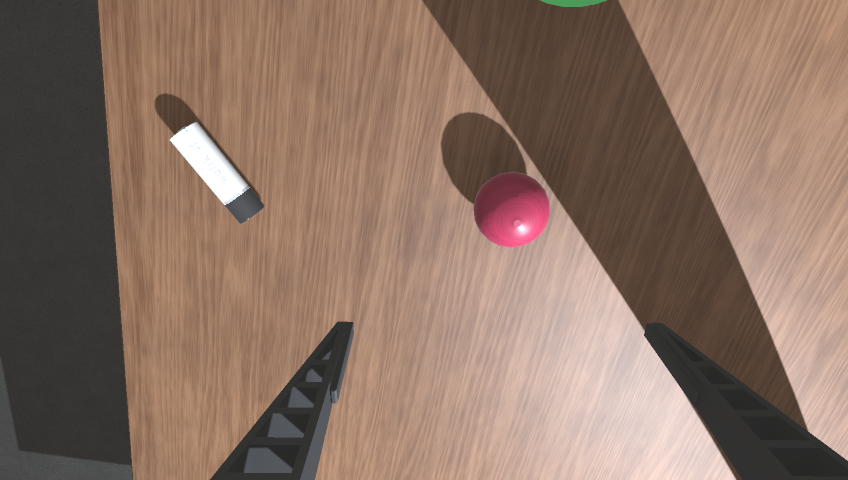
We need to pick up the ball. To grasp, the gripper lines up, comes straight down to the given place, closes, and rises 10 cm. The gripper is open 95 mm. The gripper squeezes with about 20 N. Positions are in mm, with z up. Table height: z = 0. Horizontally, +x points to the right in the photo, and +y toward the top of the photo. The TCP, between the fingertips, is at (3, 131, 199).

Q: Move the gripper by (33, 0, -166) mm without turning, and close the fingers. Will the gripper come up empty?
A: Yes

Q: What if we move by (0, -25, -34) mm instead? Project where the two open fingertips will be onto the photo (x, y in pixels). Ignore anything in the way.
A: (368, 332) and (600, 333)

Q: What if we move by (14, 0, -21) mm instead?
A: (398, 296) and (659, 297)

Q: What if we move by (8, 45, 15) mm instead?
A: (366, 213) and (727, 215)

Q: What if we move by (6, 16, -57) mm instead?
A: (383, 219) and (610, 219)

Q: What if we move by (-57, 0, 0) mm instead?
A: (179, 326) and (468, 328)

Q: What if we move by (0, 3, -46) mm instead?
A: (368, 259) and (600, 260)

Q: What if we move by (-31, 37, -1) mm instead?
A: (242, 221) and (559, 222)

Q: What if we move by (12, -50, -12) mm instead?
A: (396, 419) and (640, 421)
